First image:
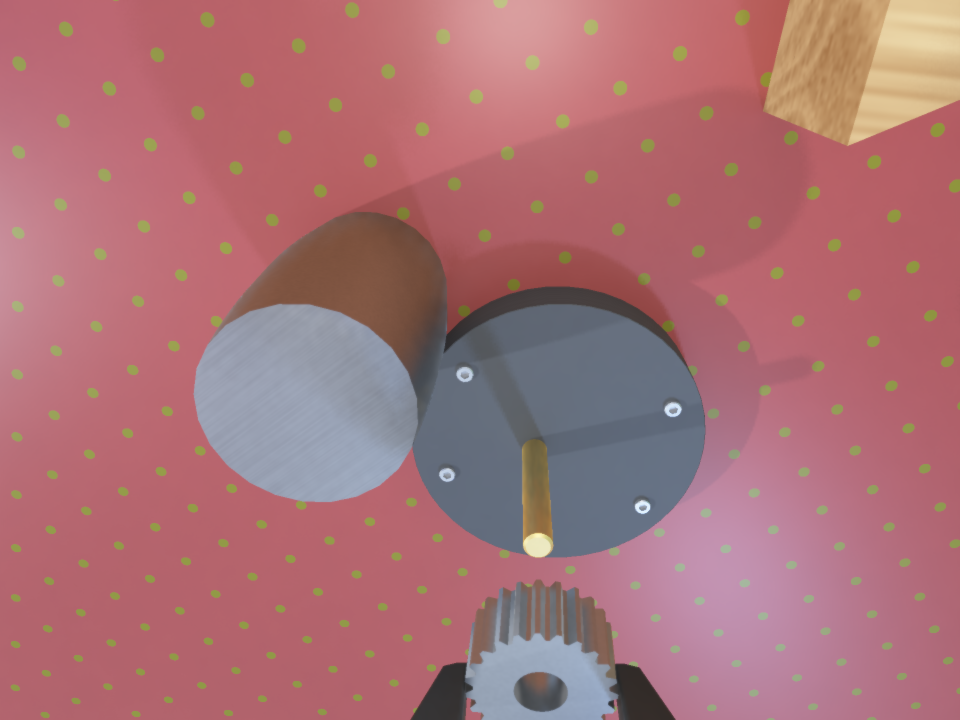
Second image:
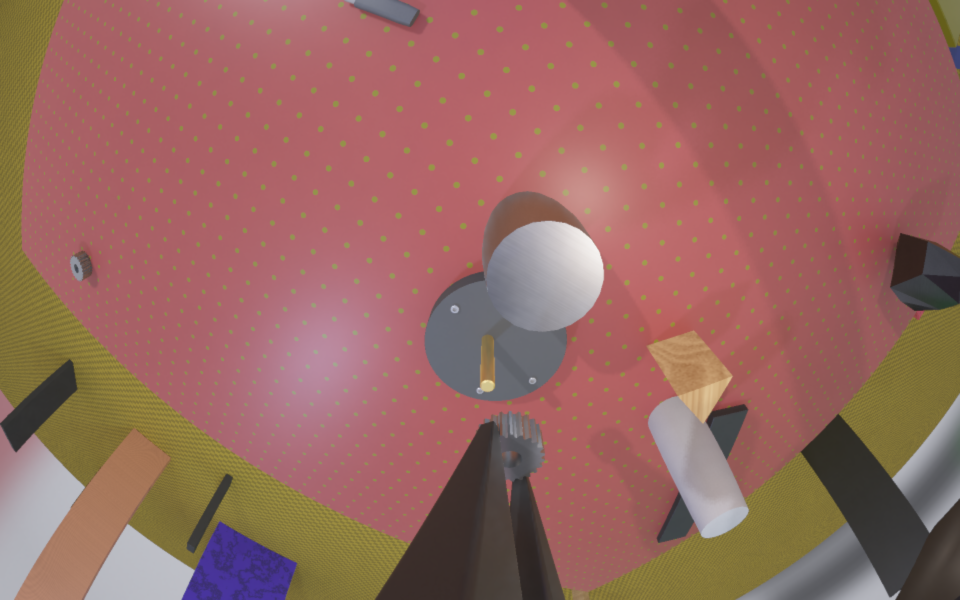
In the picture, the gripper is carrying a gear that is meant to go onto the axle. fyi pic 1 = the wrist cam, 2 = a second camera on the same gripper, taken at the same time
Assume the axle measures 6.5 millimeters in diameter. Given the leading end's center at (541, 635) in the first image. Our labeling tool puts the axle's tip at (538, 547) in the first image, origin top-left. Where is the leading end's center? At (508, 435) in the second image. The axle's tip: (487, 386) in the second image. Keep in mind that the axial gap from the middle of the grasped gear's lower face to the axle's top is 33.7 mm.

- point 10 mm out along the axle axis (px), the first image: (539, 579)
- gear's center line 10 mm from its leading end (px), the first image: (540, 682)
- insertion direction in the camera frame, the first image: [0.04, -0.41, 0.91]
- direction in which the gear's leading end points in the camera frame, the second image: [0.02, -0.39, 0.92]
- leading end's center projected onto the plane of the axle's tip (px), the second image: (505, 379)
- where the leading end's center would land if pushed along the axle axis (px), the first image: (536, 514)

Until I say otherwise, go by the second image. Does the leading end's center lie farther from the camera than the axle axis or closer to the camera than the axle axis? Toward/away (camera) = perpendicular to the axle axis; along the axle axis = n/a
closer

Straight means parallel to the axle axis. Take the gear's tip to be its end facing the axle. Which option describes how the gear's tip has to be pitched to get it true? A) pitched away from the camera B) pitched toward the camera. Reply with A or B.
B

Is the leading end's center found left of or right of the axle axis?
right
